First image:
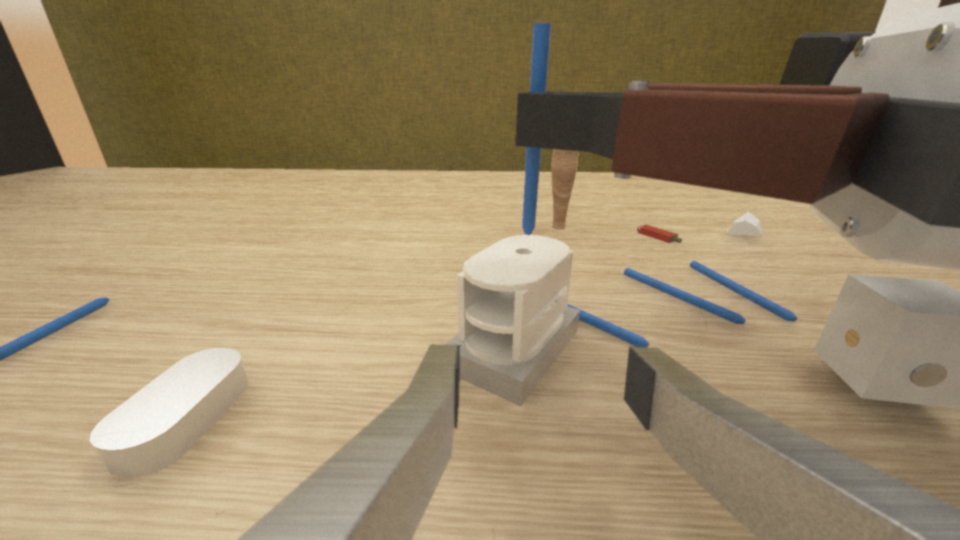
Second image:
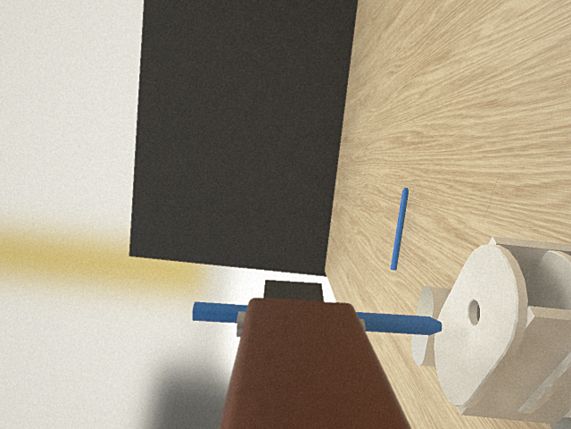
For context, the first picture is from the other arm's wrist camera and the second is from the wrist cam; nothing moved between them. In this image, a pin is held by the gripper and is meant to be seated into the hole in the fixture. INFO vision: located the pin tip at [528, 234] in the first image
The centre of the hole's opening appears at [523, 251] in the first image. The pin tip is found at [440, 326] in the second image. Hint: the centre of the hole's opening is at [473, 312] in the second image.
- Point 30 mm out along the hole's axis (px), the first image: [527, 176]
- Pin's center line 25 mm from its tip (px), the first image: [532, 168]
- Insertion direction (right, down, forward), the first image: [0.00, 0.91, 0.42]
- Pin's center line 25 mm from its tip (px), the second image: [350, 320]
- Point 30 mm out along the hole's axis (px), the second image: [366, 301]
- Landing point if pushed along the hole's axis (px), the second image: [472, 329]
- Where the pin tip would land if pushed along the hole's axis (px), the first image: [526, 255]
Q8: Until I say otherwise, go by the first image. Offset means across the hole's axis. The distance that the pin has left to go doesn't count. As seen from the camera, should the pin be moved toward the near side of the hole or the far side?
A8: far
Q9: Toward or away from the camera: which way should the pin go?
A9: Away from the camera
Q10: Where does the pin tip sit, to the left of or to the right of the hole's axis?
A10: Right
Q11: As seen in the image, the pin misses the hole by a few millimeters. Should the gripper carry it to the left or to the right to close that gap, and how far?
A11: To the left, 1.3 mm
